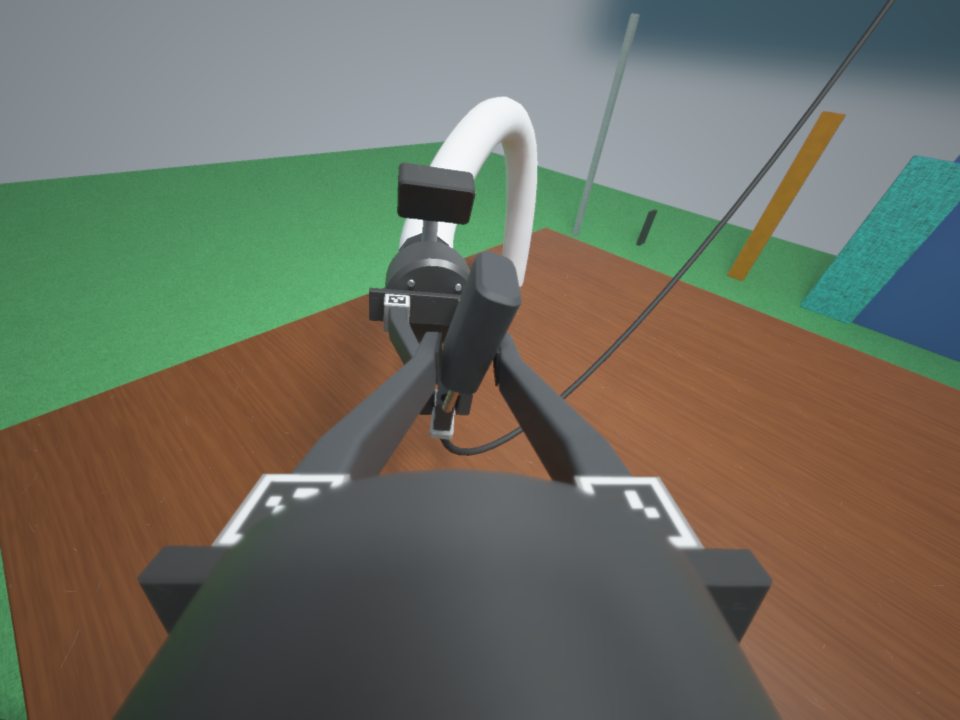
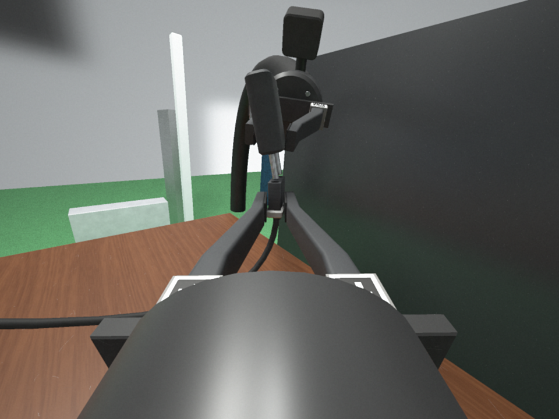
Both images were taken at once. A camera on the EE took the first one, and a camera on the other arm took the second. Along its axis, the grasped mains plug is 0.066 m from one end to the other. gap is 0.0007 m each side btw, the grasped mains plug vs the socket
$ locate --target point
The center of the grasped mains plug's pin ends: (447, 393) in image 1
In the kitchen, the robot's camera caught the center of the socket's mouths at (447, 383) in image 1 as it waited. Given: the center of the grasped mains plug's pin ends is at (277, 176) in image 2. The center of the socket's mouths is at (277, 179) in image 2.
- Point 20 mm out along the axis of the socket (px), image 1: (452, 352)
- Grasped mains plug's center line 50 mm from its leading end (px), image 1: (484, 307)
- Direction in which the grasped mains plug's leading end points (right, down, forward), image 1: [-0.33, 0.72, 0.61]
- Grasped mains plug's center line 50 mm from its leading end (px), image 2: (265, 103)
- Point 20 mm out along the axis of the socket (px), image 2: (277, 149)
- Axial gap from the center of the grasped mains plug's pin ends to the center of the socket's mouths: 0 mm
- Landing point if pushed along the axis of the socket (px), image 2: (277, 177)
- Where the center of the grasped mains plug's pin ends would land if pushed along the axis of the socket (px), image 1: (447, 394)

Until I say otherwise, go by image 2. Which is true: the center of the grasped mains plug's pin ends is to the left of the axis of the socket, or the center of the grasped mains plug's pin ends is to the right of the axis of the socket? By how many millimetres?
Right, 1 mm

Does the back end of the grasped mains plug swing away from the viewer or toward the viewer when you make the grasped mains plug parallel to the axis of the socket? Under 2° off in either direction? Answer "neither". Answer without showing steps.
neither

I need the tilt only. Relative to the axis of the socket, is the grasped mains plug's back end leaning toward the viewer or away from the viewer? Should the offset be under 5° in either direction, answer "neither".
neither

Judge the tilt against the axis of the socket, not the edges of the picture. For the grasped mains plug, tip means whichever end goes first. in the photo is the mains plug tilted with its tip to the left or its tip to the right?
right

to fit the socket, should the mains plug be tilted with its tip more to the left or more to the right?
left

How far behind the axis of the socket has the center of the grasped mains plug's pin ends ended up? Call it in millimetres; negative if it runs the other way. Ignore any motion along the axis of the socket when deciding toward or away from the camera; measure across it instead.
7

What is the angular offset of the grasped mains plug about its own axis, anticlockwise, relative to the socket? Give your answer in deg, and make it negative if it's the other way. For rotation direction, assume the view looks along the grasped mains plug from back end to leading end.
0

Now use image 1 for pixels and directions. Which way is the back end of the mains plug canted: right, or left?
It's canted right.

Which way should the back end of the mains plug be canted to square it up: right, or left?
It should be canted left.

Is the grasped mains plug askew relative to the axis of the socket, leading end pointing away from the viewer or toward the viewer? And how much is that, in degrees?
Toward, 1°
